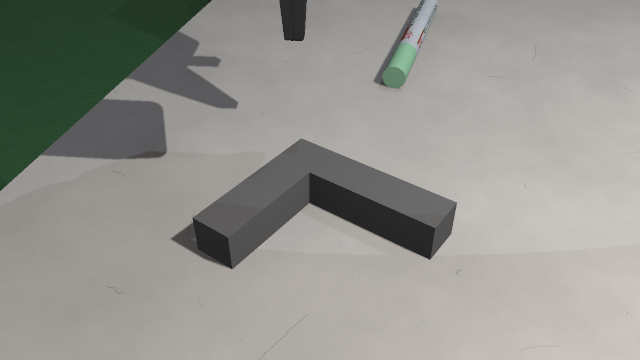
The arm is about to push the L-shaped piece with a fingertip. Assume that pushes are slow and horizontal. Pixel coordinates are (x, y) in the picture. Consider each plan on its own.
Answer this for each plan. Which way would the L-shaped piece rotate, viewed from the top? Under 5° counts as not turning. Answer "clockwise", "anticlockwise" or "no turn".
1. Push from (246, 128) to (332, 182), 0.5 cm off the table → clockwise
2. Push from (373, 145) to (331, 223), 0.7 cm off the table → clockwise
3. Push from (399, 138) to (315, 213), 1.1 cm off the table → clockwise
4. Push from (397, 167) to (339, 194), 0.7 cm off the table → no turn
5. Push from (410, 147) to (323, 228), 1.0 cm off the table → clockwise
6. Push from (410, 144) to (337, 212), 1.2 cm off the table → clockwise
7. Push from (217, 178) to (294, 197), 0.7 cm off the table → no turn
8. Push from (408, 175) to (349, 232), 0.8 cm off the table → clockwise
